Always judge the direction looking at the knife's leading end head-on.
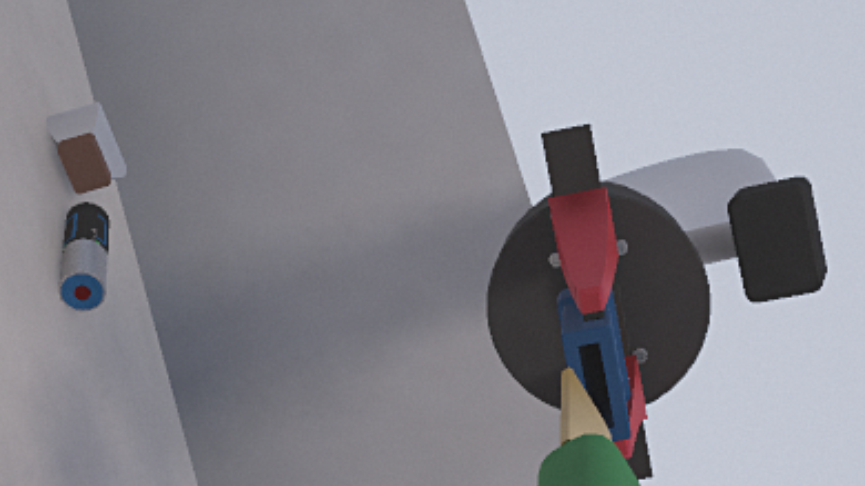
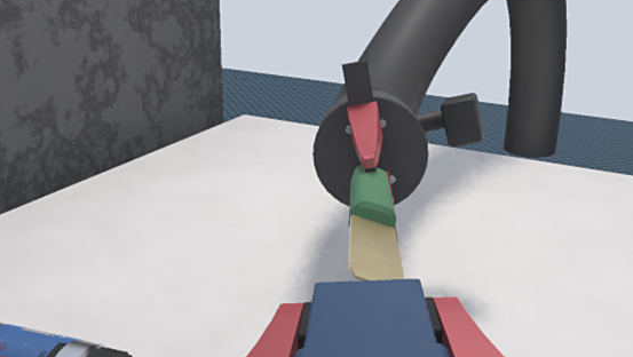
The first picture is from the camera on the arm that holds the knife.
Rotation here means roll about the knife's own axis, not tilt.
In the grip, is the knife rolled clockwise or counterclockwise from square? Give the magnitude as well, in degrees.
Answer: 28 deg clockwise
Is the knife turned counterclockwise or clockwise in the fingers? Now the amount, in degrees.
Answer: 28 deg clockwise
